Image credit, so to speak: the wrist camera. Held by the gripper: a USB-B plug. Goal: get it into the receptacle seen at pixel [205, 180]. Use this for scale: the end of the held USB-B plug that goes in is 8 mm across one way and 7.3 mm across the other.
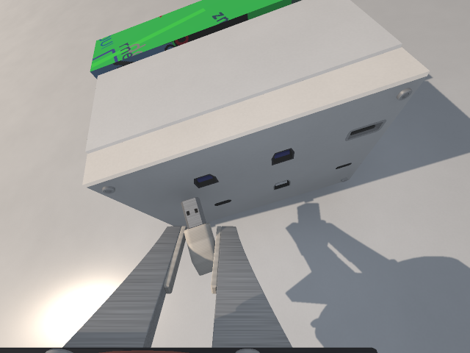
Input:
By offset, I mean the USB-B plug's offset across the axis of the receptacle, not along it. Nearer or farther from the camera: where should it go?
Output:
nearer
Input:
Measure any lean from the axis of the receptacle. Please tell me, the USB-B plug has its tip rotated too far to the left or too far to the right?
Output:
Too far to the left.
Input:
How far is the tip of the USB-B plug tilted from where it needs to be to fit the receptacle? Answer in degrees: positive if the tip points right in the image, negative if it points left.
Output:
-7°
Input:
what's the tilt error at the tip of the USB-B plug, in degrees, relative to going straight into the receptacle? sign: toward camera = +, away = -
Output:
+17°
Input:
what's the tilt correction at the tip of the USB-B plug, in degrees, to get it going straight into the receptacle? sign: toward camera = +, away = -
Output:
-17°
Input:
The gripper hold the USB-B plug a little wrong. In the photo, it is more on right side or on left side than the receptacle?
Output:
Left side
